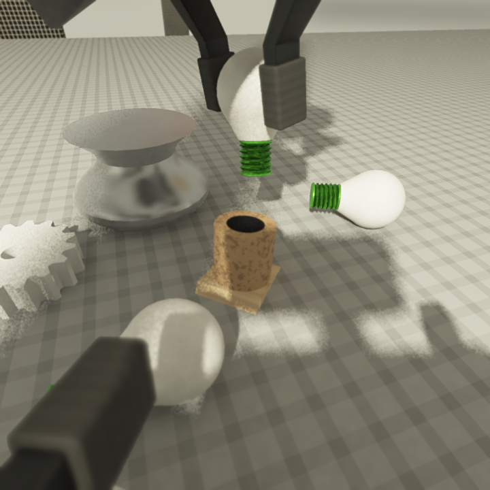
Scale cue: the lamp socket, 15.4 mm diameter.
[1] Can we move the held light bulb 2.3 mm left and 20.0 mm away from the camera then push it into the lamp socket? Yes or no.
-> No. That move goes the wrong way. Tilt the held light bulb's tail end 5° right and 8° towards the camera, pivoting on its leading end. Move the held light bulb 2.3 mm left and 20.0 mm towards the camera. Then guide it straight in.
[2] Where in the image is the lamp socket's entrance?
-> (245, 223)
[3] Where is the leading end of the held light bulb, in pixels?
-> (255, 173)
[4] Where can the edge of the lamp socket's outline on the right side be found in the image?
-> (265, 225)
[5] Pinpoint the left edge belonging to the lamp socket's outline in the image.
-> (226, 222)
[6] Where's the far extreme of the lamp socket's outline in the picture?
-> (246, 215)
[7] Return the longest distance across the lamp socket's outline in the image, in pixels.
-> 39 px
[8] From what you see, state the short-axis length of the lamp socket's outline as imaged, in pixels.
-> 17 px
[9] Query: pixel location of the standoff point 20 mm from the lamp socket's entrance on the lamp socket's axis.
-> (249, 174)
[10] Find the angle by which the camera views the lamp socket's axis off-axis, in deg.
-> 64°
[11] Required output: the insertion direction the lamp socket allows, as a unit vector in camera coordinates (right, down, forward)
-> [-0.07, 0.86, 0.51]
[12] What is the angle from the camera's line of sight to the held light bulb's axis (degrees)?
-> 80°
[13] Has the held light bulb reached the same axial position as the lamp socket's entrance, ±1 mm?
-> No
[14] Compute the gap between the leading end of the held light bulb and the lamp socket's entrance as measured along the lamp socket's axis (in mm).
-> 14.0 mm
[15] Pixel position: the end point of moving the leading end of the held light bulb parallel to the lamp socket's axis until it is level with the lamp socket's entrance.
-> (252, 204)
